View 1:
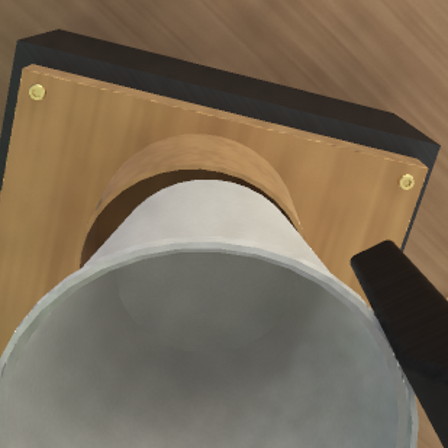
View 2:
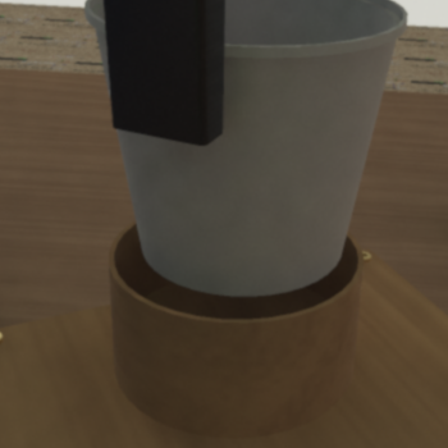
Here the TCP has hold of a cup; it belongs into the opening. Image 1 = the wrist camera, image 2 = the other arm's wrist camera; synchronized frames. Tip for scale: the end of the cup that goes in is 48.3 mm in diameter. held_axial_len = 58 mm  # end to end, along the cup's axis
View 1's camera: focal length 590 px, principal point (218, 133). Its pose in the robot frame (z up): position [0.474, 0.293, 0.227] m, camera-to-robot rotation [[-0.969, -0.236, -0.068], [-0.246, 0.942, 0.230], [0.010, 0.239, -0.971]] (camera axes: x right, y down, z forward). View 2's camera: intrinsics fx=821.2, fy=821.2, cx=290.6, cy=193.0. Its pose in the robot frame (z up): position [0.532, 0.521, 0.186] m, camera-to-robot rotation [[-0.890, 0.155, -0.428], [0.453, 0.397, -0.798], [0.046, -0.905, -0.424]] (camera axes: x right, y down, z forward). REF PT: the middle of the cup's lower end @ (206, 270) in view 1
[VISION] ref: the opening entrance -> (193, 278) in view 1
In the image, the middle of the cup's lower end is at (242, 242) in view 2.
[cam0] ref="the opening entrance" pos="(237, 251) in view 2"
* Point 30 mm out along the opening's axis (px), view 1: (189, 348)
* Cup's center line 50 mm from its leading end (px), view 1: (203, 407)
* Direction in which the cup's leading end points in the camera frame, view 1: [-0.01, -0.24, 0.97]
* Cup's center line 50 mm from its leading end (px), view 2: (247, 40)
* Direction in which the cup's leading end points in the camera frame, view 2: [-0.04, 0.90, 0.43]
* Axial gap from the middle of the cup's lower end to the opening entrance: 0.2 mm
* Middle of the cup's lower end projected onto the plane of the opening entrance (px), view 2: (242, 243)
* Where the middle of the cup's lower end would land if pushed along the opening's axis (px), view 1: (206, 269)
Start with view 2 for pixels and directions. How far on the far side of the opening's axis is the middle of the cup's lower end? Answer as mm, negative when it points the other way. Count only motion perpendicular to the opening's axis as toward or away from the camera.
3.9
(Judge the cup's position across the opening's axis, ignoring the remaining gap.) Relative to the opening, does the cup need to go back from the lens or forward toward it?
Forward toward the lens, 3.9 mm.
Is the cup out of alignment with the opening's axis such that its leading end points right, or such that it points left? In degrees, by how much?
Right, 0.1°
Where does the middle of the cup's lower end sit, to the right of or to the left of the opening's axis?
Right
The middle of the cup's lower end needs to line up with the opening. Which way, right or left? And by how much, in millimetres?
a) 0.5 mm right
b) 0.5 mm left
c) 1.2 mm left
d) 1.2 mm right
c
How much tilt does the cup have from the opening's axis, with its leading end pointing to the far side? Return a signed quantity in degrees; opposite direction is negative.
0.1
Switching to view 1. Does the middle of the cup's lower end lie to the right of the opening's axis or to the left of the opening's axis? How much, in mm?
Right, 3.3 mm
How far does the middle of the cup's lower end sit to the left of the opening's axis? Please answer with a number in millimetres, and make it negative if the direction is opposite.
-3.3
